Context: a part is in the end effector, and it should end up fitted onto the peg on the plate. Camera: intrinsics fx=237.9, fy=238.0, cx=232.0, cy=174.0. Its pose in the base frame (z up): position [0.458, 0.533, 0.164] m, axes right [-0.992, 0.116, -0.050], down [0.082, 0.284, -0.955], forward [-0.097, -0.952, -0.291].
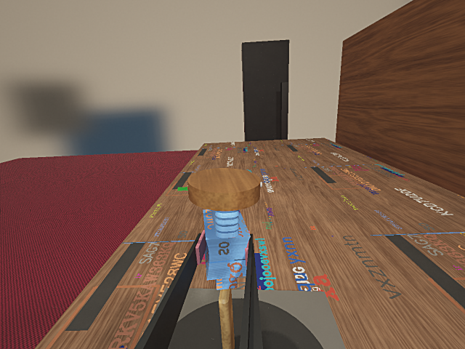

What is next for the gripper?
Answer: Tilt the part's top 3° left, pivoting on its lower end. Twist it 14° clockwise, as seen from its top. Shift the part 2.3 mm to the near side. Then slide it straight on.
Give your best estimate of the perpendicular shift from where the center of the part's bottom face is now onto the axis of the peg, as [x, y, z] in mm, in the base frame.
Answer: [0.4, 2.3, 0.0]
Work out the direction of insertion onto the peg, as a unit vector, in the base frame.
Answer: [0.00, 0.00, -1.00]
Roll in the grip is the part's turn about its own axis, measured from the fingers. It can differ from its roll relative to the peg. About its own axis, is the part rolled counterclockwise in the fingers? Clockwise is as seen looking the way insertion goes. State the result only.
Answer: Yes
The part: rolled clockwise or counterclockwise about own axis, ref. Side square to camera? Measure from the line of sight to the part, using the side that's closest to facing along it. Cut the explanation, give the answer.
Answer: Counterclockwise
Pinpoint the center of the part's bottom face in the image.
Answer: (224,273)
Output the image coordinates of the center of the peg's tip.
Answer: (224,289)
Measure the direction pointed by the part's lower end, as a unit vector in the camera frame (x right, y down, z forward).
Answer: [-0.01, 0.95, 0.30]
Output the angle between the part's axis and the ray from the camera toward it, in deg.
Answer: 50
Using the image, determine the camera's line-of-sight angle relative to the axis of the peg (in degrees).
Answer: 48
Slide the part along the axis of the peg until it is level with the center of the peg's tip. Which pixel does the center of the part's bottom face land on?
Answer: (225,286)
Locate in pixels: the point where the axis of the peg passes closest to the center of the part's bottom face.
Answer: (223,276)
